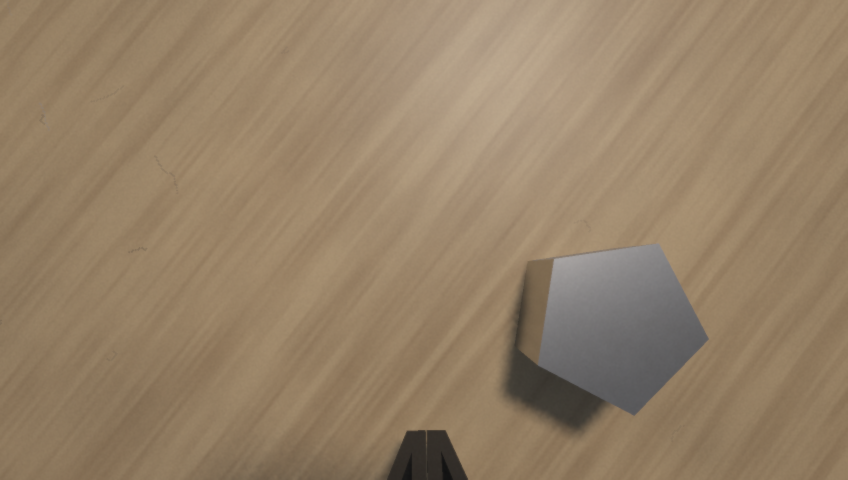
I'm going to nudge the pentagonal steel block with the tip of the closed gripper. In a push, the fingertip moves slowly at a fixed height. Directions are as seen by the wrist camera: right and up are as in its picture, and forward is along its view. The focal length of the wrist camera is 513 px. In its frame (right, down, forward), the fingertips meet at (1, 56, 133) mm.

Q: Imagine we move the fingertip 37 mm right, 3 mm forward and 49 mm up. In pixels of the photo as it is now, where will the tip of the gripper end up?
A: (565, 266)

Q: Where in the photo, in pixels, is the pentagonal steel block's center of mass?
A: (596, 317)

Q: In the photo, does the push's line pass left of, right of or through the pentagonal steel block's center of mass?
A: Left of it

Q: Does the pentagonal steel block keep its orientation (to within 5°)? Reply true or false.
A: false
